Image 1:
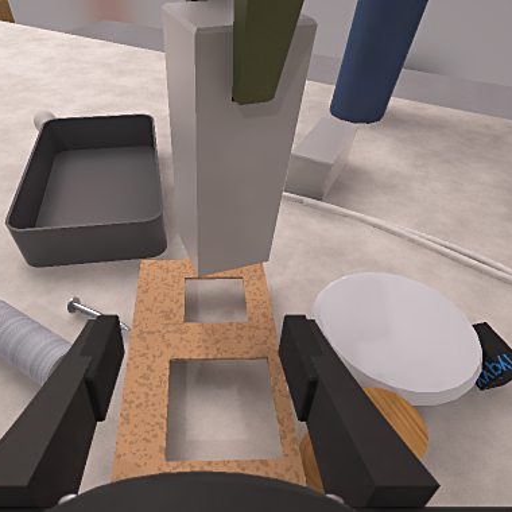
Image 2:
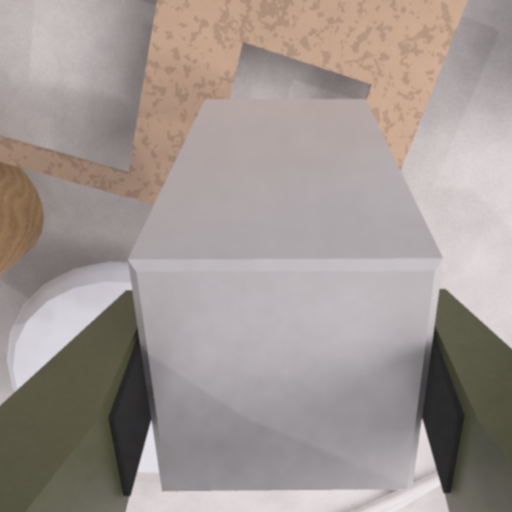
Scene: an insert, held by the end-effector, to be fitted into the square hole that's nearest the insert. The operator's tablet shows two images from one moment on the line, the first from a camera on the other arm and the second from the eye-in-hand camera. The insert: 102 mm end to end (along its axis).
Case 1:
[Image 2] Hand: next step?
Turn the insert 17 degrees clockwise, as seen from its tail end. Move the insert 1.2 mm to the right and 1.6 mm toward the top of the picture. Then guide it straight in.
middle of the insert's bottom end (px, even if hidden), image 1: (220, 247)
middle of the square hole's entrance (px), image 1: (215, 298)
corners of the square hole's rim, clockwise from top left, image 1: (184, 277), (242, 276), (248, 322), (184, 322)
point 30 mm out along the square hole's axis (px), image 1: (216, 265)
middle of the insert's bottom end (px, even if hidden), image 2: (285, 177)
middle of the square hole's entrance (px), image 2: (289, 130)
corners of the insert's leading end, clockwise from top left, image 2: (210, 103), (360, 103), (352, 243), (219, 243)
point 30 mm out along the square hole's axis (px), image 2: (289, 156)
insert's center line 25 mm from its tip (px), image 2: (286, 209)
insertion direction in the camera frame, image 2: [-0.02, -0.55, 0.84]
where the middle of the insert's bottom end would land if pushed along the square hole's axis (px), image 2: (285, 135)
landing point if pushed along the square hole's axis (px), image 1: (217, 299)
